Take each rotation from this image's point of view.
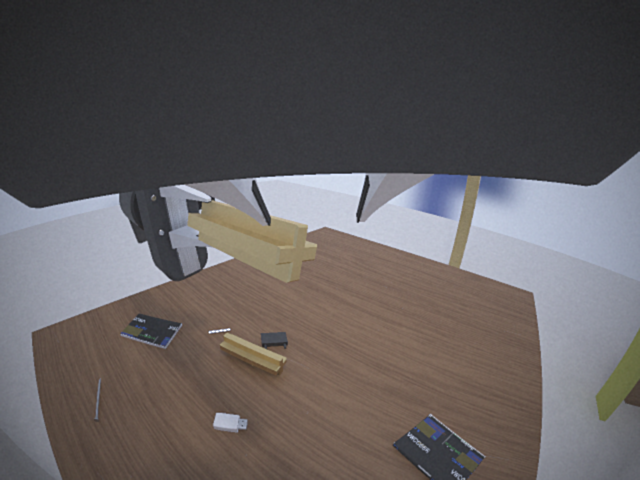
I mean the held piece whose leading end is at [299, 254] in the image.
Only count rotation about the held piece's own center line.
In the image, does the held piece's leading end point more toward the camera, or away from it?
toward
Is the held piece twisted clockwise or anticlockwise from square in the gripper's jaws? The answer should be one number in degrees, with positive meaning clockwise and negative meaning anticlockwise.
19.4
